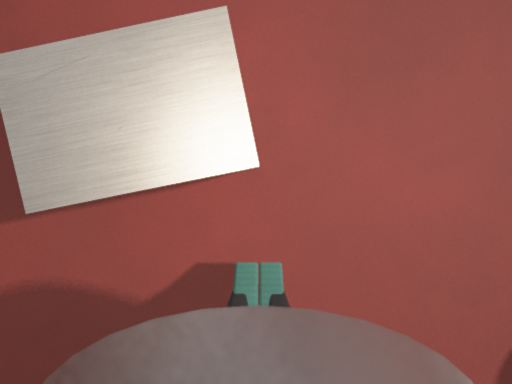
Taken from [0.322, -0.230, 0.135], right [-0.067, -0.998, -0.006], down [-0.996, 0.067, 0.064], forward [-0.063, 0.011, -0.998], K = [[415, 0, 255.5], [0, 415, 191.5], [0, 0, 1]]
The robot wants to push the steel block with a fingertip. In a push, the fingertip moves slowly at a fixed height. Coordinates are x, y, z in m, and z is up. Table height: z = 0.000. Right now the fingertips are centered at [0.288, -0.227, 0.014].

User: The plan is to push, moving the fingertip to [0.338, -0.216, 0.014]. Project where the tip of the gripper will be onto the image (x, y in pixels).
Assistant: [207, 112]

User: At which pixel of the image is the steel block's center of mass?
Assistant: [141, 118]

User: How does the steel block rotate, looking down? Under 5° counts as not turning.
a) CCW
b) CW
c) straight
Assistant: a
